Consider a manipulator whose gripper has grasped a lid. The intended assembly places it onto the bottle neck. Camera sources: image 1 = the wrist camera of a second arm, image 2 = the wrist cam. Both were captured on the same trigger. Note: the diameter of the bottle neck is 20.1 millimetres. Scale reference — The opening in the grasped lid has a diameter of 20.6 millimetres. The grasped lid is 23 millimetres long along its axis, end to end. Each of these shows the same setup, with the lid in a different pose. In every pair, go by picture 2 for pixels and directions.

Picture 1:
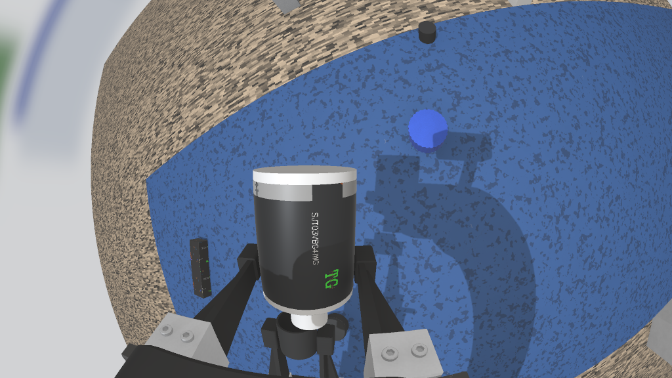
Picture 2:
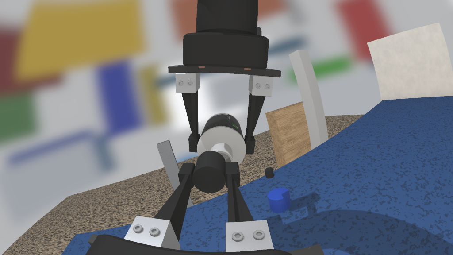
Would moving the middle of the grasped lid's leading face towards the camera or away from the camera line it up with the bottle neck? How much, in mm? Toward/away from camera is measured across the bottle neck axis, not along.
towards, 1.2 mm
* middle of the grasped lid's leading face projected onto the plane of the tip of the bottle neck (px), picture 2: (211, 162)

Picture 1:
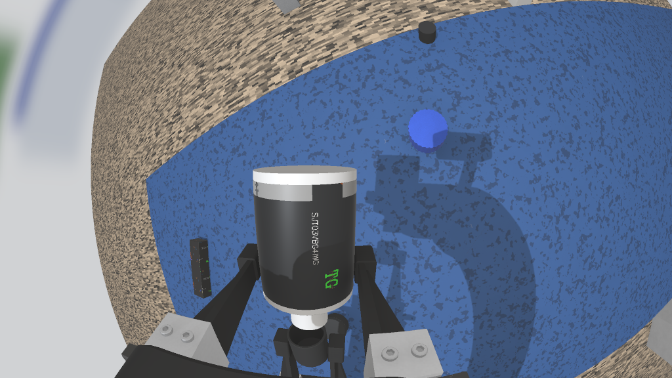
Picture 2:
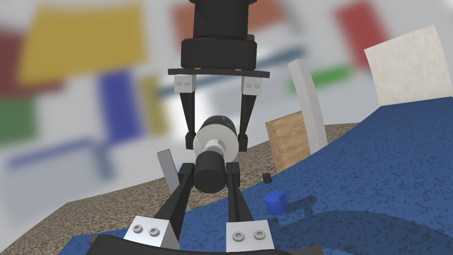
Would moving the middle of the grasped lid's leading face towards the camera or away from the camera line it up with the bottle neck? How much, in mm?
towards, 1.5 mm
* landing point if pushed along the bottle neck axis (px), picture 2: (211, 156)
